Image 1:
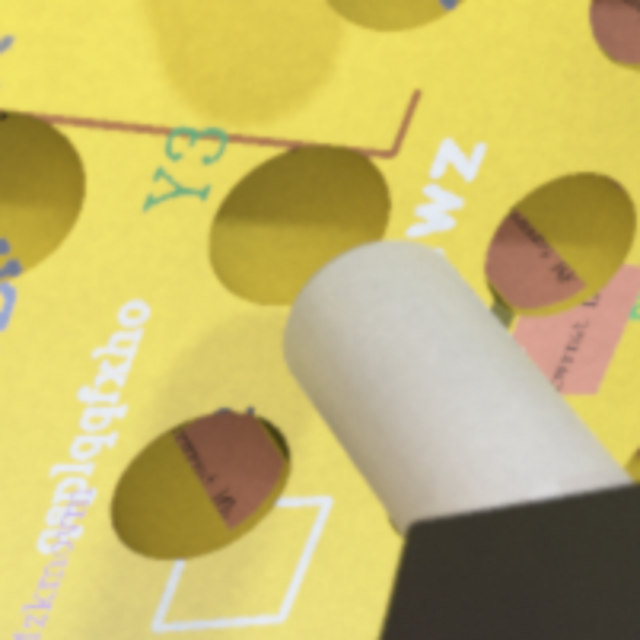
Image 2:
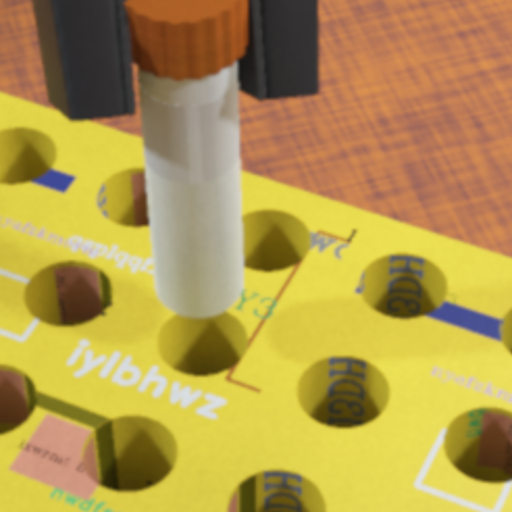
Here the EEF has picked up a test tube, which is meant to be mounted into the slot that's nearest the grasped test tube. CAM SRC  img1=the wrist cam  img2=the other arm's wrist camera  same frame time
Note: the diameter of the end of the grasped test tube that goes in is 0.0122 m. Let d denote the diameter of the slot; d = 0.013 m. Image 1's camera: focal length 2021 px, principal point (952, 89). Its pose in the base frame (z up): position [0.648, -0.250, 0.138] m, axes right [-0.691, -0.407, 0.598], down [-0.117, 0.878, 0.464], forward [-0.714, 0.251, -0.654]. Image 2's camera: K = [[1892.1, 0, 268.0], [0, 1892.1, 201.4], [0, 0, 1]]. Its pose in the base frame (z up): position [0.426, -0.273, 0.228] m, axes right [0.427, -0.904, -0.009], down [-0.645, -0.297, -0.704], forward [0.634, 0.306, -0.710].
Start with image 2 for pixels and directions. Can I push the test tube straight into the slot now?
Yes. It's lined up and straight, so slide it straight in.
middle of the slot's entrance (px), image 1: (302, 226)
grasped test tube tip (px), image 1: (367, 312)
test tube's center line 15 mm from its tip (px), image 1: (469, 445)
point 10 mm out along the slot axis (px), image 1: (360, 303)
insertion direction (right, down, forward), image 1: [-0.60, -0.46, 0.65]
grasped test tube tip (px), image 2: (199, 288)
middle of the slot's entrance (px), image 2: (202, 341)
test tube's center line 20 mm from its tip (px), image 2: (193, 184)
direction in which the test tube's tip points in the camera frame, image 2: [0.01, 0.70, 0.71]
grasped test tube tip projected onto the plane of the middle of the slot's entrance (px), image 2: (202, 341)
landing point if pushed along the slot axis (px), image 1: (302, 226)
